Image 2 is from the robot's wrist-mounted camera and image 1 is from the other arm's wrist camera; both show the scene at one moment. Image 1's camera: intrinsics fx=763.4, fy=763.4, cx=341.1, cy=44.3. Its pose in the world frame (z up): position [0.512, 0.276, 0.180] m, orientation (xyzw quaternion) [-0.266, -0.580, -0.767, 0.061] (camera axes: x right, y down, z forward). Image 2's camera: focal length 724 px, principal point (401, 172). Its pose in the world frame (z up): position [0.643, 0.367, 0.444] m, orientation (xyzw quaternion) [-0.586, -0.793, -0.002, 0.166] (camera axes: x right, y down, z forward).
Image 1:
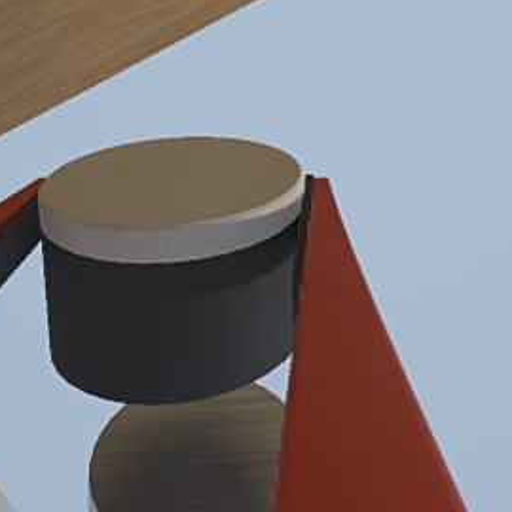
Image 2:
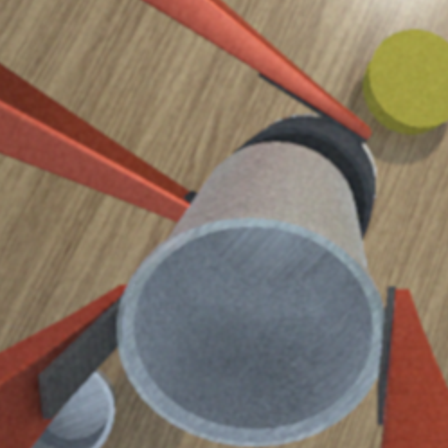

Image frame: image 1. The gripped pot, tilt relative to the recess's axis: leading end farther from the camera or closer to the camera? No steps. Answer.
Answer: closer

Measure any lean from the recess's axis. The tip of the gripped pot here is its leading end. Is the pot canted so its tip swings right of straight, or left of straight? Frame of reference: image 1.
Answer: Right

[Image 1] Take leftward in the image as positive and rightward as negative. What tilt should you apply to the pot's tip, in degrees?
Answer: 1.9°

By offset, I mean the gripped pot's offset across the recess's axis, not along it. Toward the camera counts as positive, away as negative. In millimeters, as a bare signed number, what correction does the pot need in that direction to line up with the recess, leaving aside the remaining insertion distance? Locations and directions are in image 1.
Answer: -2.3

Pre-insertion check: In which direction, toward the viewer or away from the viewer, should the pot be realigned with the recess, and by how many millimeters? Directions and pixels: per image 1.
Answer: Away from the viewer, 2.3 mm
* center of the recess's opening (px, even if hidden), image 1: (182, 327)
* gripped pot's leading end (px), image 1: (200, 453)
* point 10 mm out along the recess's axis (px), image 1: (184, 376)
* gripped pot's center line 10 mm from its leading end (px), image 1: (199, 493)
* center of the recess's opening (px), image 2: (294, 203)
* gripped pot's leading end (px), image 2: (278, 215)
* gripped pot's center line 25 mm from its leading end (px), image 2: (269, 261)
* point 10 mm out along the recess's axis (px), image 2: (288, 212)
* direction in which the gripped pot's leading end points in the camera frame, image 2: [-0.08, -0.35, 0.93]
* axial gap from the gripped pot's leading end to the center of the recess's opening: 24.5 mm
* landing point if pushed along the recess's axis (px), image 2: (293, 192)
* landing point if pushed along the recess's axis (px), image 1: (195, 332)
